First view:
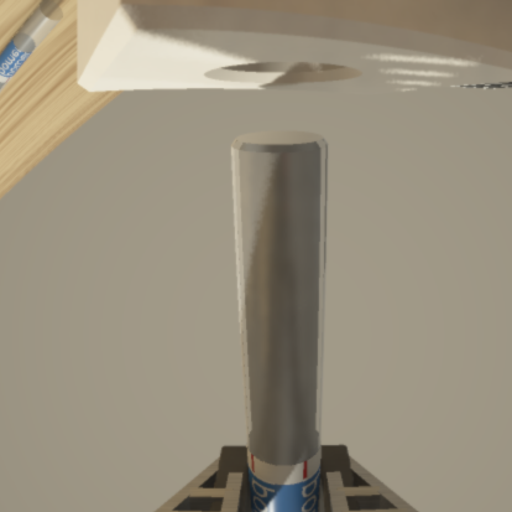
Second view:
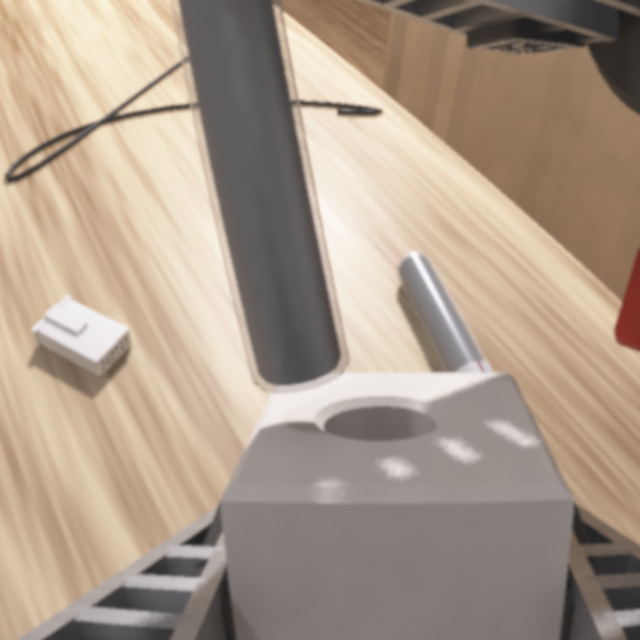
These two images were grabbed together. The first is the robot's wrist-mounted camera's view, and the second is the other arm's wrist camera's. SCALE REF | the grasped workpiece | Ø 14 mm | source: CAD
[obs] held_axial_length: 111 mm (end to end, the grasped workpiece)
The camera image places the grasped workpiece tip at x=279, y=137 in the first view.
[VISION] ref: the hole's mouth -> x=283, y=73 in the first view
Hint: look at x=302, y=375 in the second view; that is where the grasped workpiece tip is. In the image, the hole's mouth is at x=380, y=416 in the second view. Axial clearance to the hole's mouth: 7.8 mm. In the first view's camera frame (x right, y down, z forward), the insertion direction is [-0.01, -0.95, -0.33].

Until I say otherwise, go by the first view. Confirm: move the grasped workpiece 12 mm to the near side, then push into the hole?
No. Swing the grasped workpiece's tail end 11° to the near side, pivoting on its tip. Then make that move, and guide it straight in.

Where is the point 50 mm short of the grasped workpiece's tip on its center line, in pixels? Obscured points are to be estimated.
x=283, y=417

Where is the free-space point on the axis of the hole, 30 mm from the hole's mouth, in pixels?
x=285, y=307

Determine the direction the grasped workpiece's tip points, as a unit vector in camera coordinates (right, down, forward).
[-0.01, -0.87, -0.49]

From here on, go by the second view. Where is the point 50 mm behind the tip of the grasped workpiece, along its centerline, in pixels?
x=227, y=13

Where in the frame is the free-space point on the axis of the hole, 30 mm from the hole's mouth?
x=378, y=211

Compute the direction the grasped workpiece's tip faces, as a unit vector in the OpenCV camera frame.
[0.17, 0.93, 0.32]

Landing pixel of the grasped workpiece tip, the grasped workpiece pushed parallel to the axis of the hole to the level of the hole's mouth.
x=304, y=426

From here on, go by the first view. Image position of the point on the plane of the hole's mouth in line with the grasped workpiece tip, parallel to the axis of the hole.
x=279, y=84
